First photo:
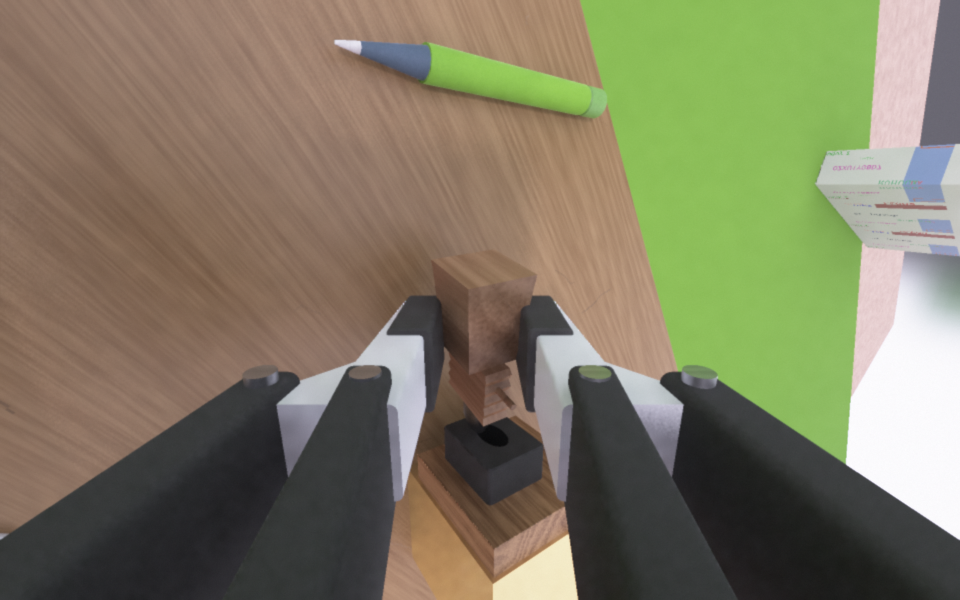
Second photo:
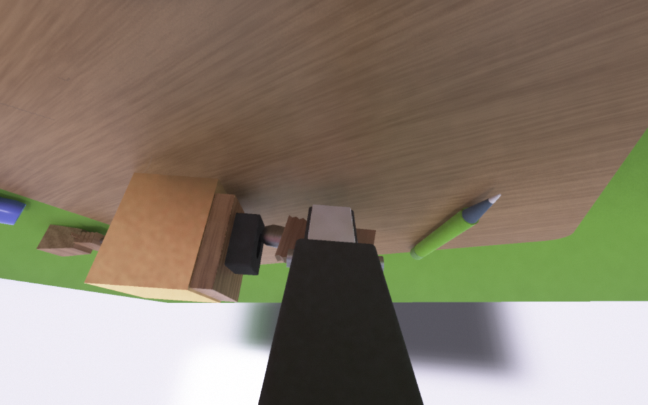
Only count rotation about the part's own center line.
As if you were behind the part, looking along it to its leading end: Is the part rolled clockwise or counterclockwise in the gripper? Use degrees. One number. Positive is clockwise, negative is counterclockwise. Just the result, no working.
-30.4
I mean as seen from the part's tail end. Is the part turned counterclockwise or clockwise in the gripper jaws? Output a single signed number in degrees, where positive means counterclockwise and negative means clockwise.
30.4
